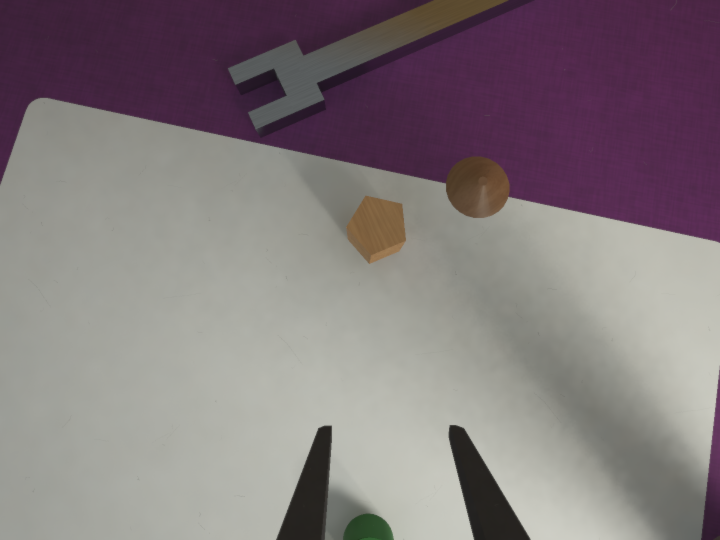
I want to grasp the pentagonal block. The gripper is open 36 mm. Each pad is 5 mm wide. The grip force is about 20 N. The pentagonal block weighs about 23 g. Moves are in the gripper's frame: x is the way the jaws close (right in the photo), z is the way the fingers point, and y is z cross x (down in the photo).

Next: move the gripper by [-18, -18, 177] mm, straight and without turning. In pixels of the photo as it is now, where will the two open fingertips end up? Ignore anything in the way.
[322, 218] and [372, 218]

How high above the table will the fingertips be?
7 mm

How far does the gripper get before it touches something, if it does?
About 137 mm

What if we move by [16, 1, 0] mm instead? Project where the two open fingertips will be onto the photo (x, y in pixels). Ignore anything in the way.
[385, 432] and [501, 432]

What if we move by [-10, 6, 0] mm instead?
[299, 445] and [414, 445]

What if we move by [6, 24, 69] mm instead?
[354, 358] and [426, 358]

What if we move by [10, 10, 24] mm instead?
[362, 402] and [458, 402]
